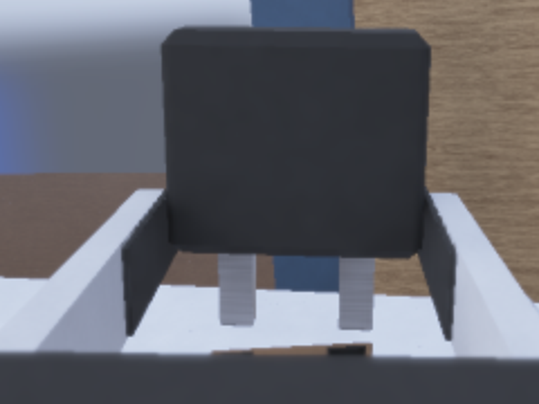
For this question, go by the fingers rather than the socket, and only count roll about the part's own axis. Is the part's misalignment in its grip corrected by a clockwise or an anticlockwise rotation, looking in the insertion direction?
Anticlockwise

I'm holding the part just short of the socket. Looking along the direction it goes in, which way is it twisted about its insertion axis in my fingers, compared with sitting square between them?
Clockwise

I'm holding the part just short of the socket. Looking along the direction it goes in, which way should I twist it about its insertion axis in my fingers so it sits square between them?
Counterclockwise

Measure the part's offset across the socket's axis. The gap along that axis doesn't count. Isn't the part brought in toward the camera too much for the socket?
Yes

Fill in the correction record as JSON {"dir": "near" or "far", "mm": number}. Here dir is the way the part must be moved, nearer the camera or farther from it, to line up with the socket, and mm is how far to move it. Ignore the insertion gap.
{"dir": "far", "mm": 1.4}

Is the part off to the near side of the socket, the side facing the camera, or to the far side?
near

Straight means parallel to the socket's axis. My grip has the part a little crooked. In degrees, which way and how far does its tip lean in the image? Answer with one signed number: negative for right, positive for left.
7°

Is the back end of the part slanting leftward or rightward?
It slants rightward.

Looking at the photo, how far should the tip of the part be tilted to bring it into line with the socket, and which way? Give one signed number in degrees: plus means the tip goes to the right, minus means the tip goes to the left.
7°

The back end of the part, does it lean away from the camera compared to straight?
Yes

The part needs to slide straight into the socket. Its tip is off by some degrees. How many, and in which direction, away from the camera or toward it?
10 degrees, toward the camera.

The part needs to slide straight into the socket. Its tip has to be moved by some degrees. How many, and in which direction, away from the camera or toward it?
10 degrees, away from the camera.

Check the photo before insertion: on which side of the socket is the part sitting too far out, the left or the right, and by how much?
The right, 2.2 mm
